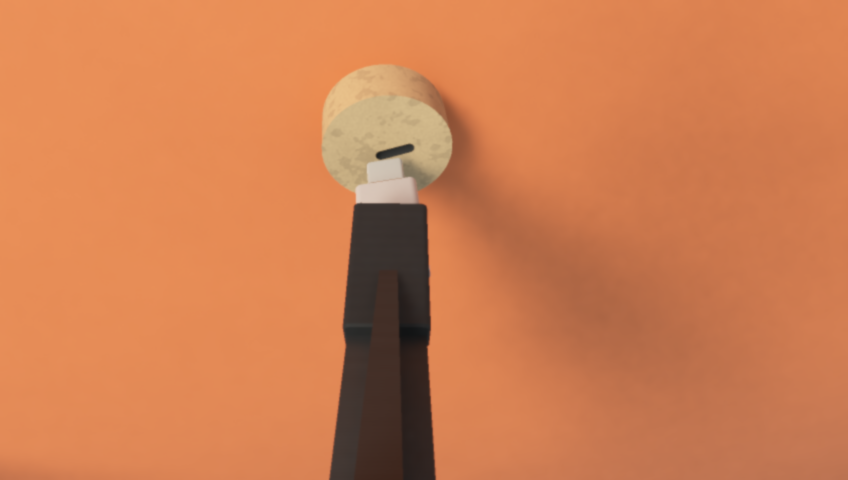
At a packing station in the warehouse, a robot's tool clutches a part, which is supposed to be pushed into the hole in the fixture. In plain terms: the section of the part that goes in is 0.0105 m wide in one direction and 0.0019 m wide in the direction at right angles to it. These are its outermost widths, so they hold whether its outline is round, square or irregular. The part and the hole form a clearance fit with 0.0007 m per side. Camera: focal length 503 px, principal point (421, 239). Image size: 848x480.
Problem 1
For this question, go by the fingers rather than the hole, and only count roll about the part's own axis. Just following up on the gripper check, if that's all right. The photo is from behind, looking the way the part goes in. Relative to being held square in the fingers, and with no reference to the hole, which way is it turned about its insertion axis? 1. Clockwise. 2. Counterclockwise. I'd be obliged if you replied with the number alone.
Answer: 2
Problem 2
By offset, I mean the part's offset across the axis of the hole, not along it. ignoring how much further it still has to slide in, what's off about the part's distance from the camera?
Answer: it's too far
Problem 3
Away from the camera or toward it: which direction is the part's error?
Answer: Away from the camera.
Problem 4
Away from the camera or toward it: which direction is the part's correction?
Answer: Toward the camera.
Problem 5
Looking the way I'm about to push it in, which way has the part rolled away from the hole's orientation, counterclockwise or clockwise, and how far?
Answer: Clockwise, 7°.
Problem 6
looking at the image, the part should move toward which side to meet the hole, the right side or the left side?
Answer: the right side
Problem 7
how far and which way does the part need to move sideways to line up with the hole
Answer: 3.4 mm right
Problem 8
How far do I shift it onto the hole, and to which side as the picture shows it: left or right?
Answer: 3.4 mm to the right
